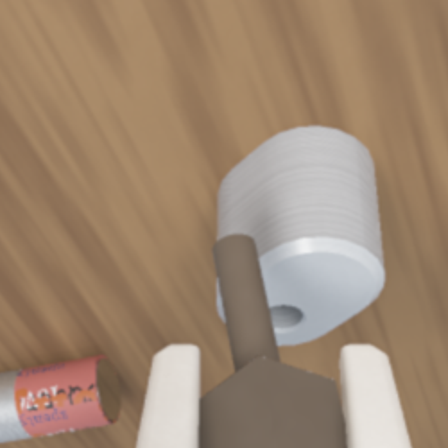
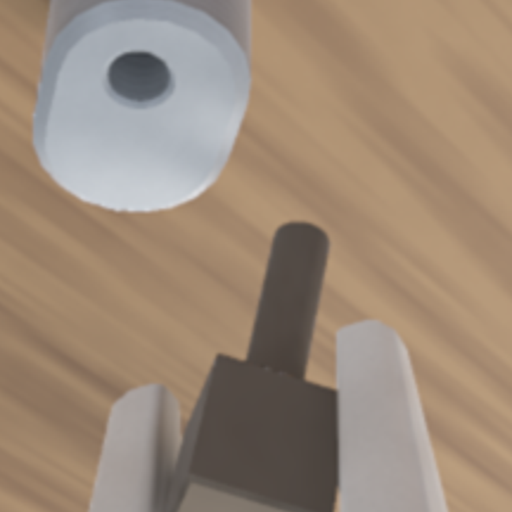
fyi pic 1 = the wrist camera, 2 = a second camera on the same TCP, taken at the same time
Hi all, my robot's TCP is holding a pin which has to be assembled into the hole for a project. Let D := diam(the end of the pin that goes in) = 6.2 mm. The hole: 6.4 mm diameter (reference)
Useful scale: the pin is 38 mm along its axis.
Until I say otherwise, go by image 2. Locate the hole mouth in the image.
(138, 79)
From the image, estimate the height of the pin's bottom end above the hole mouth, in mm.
5
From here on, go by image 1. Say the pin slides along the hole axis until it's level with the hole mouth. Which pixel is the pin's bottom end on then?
(234, 221)
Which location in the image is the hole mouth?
(282, 319)
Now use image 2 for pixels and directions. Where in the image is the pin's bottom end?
(301, 241)
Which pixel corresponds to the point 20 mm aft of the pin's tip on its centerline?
(271, 384)
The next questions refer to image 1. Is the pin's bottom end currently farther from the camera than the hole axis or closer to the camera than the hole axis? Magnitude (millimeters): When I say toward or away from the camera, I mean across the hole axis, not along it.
23 mm closer
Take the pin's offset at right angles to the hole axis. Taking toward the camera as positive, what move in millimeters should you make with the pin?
-23 mm
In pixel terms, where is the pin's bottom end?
(234, 247)
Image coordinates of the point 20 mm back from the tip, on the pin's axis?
(258, 368)
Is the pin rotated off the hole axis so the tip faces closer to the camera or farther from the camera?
closer
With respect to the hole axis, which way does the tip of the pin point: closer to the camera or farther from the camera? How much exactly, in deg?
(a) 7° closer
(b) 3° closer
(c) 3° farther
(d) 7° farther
b
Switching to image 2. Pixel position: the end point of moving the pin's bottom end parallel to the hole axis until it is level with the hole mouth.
(300, 210)
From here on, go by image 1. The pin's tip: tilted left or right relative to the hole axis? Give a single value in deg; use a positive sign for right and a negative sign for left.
-9
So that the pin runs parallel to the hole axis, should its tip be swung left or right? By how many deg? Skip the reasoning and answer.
9° right
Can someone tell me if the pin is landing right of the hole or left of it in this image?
It's landing left of it.
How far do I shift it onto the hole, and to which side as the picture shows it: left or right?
7 mm to the right
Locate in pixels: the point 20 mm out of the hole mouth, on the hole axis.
(286, 426)
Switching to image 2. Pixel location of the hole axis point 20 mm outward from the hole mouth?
(127, 218)
